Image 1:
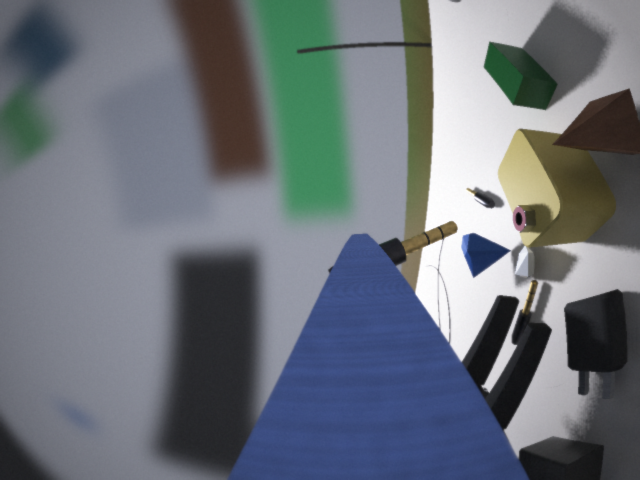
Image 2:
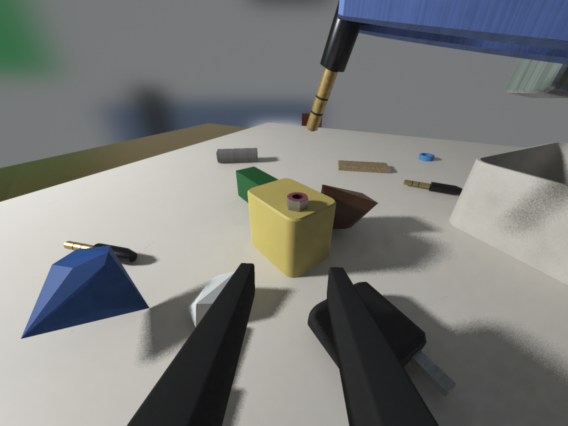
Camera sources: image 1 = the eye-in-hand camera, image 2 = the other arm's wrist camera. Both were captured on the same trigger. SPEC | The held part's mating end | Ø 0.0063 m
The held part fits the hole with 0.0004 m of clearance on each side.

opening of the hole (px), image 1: (518, 218)
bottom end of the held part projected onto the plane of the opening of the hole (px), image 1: (524, 222)
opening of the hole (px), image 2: (297, 196)
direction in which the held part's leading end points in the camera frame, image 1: [0.93, -0.36, 0.05]
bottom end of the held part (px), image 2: (311, 129)
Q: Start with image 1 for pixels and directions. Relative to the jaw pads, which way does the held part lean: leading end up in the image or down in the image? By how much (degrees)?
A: up, 13°
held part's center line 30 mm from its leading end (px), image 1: (400, 249)
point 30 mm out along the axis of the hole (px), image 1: (471, 221)
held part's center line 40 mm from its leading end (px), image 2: (341, 39)
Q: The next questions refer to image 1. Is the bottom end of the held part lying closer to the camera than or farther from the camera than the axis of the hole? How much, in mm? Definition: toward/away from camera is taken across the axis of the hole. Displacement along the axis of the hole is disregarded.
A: closer, 5.7 mm
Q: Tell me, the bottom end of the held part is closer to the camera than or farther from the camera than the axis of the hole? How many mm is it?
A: closer, 5.7 mm
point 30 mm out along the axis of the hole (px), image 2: (299, 149)
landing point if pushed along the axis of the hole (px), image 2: (306, 197)
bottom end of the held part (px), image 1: (455, 226)
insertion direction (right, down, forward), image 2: [-0.01, 0.86, 0.52]
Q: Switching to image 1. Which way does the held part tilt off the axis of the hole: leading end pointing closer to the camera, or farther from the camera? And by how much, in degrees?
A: farther, 11°
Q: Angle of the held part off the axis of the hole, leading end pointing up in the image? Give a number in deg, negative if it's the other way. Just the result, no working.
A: 17
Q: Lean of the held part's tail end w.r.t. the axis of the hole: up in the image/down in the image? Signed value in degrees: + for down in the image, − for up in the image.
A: 17
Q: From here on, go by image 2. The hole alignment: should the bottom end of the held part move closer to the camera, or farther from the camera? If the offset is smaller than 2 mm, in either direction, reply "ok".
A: ok
